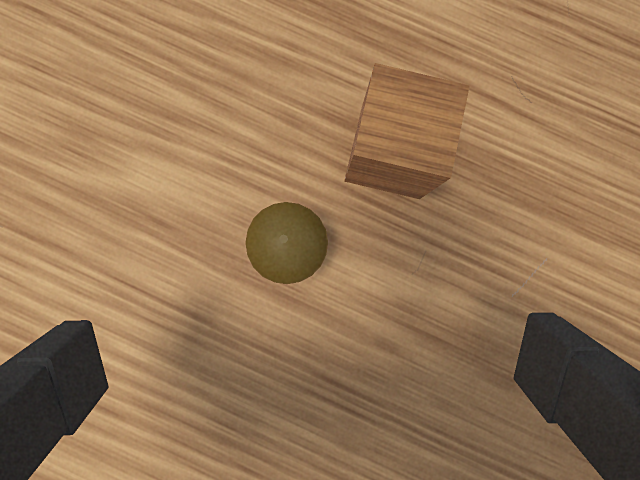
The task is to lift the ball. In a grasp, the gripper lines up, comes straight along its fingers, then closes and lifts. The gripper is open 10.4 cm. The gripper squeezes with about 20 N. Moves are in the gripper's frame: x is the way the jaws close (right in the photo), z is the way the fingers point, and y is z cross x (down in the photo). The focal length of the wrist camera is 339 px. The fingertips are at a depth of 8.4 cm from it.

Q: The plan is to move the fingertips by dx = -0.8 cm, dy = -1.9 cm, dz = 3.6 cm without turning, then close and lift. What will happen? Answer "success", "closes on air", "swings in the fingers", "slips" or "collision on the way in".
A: slips
